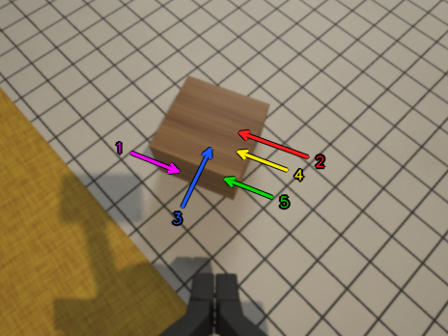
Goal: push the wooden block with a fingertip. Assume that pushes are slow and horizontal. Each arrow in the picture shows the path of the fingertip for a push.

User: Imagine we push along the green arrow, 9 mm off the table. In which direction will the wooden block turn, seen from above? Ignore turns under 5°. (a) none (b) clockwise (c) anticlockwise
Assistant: b
